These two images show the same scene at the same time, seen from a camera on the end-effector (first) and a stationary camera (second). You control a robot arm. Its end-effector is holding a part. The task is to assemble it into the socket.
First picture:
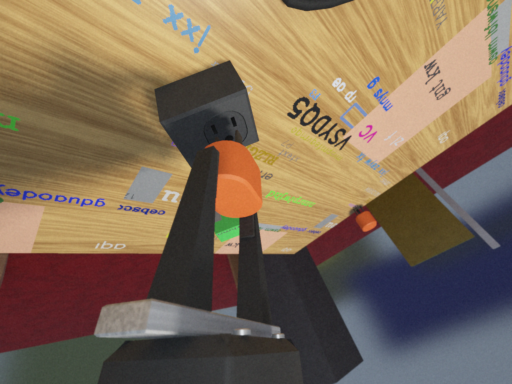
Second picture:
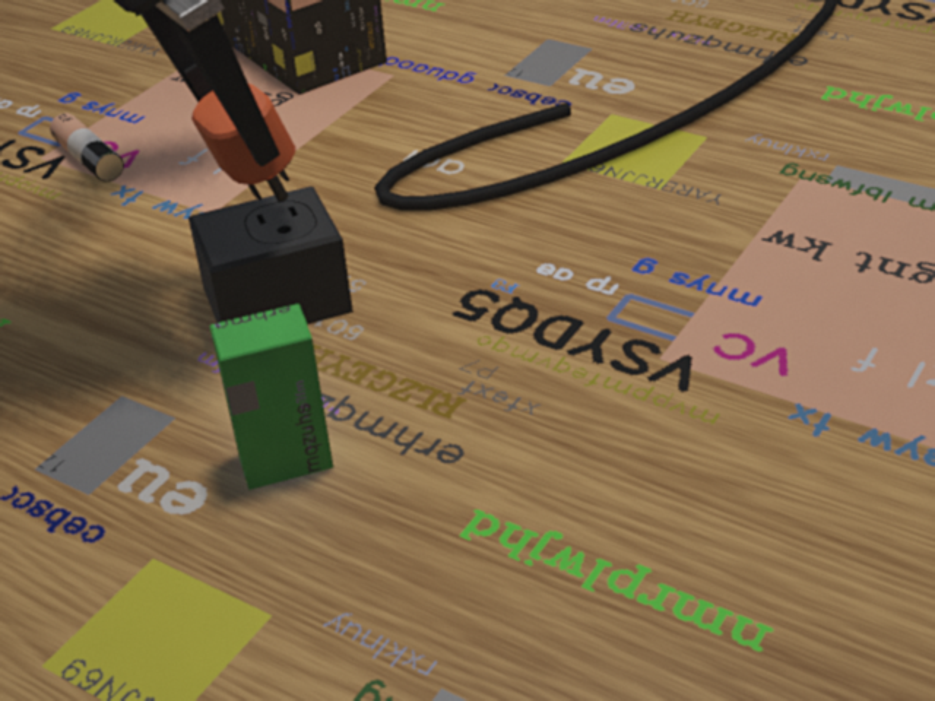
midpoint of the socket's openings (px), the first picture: [226, 132]
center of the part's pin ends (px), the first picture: [232, 143]
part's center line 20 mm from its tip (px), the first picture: [232, 169]
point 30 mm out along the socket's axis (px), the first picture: [240, 165]
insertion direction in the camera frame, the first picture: [-0.33, -0.77, 0.55]
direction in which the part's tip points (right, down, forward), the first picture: [-0.04, -0.82, 0.57]
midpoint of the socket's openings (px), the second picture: [280, 221]
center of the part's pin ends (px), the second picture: [277, 192]
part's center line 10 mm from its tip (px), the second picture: [265, 172]
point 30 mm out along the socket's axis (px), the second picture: [268, 154]
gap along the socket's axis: 12.3 mm
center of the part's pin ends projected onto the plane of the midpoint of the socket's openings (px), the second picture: [281, 220]
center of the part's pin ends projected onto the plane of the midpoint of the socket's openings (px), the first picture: [227, 130]

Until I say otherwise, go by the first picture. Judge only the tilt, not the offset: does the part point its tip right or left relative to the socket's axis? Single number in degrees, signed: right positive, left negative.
17

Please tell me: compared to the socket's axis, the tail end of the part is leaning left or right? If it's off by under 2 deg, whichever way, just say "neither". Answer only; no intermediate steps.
left

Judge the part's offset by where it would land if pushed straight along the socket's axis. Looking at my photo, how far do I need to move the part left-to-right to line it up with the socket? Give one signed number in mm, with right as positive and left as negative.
-0.8 mm

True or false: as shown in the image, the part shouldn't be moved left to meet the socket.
False

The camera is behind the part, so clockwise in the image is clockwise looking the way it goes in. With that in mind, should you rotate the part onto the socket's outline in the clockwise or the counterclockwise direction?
Rotate it in the clockwise direction.

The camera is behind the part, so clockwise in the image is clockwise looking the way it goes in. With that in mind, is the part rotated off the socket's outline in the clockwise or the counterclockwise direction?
It's rotated off in the counterclockwise direction.
